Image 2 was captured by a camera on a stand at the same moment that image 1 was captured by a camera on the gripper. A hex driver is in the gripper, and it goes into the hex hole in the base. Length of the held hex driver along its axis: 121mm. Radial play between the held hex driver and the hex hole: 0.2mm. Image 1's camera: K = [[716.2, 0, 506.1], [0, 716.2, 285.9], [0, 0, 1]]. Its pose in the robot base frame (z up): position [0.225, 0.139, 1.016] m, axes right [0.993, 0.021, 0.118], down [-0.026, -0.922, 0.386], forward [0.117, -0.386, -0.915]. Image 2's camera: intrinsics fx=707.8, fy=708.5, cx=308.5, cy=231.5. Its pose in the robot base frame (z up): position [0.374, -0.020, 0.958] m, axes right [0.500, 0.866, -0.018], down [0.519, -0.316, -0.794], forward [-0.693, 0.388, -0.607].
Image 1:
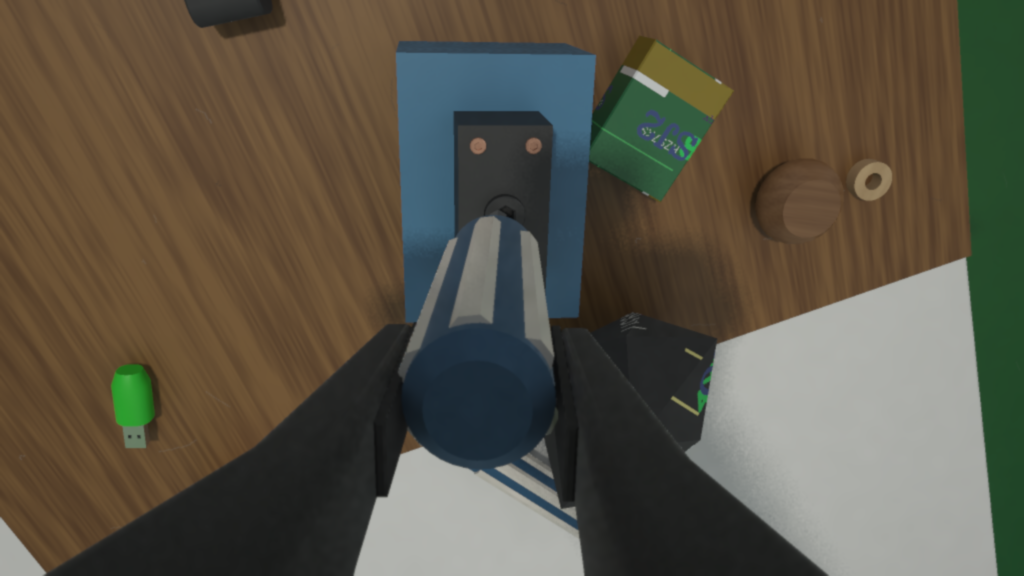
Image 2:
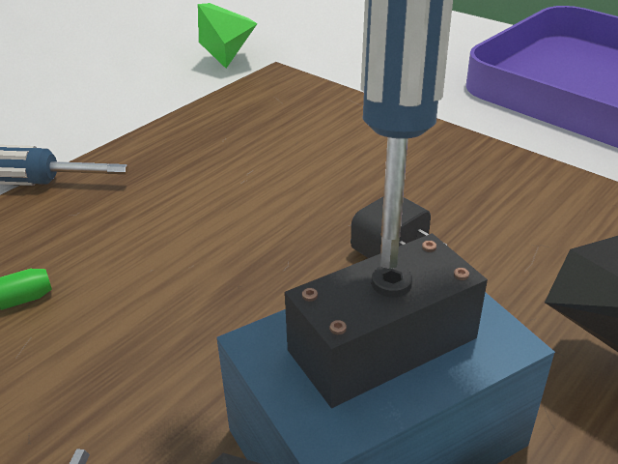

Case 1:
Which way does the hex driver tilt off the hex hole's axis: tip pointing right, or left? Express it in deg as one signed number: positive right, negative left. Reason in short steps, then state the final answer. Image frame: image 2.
Tip at (388,265)
50 mm back along its center line: (400,100)
If it were straight, that would be at (398,113)
The difference has a component of 1.4 px right
At about 3.92 px/mm, that's 1.4 / 3.92 = 0.4 mm
Its rear end leans asin(0.4 / 50) = 0° that way
Final answer: 0

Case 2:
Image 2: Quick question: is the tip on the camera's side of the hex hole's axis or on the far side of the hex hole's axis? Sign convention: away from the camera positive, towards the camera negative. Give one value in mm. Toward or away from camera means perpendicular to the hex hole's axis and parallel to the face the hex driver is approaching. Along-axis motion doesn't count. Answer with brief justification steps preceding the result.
Image 2: tip at (388,265), hex hole at (392,276)
Image 1: tip at (498,218), hex hole at (505,216)
Let g be the gap along the axis, d the offset away from image 2's camera, and s the offset to the right in image 2
s ≈ -1.3 mm
In image 2 it looks 3.1 mm out along the axis: 0.76 g + 0.65 d = 3.1
In image 1 it looks -0.2 mm out along the axis: 0.32 g - 0.82 d - 0.48 s = -0.2
Solving: g = 2.4 mm, d = 1.9 mm
Final answer: 1.9

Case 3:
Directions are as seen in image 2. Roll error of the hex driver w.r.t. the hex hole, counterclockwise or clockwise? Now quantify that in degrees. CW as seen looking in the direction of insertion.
0 degrees

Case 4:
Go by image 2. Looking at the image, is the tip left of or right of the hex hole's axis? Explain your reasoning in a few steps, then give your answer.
Tip at (388,265), hex hole at (392,276)
Gap along the axis ≈ 2.4 mm
Pushed straight in, it lands at (387,271)
Its miss has a component of 4.5 px left
Scale that way ≈ 3.41 px/mm
Offset = 4.5 / 3.41 = 1.3 mm
Final answer: Left

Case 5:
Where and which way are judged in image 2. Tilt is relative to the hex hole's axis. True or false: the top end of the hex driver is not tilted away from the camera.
False

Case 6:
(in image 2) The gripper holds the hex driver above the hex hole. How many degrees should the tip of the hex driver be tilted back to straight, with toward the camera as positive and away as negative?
-10°

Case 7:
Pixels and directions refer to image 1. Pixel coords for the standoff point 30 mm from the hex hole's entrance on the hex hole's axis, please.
(519,252)

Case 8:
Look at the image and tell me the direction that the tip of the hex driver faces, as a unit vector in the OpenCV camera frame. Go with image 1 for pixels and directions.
[0.01, -0.28, 0.96]

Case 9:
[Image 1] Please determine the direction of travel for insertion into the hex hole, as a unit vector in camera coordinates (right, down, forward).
[-0.12, -0.39, 0.91]

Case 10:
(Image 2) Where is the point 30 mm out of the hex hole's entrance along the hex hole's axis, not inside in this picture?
(398,191)

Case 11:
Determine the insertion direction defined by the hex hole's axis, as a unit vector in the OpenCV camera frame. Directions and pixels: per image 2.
[0.02, 0.79, 0.61]

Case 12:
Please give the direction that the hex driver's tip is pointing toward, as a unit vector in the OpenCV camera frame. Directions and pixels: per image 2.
[-0.01, 0.88, 0.47]

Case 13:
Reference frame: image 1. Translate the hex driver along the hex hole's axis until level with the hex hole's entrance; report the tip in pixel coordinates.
(497,216)

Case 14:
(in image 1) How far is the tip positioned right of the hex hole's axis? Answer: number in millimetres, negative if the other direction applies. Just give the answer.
-2.2
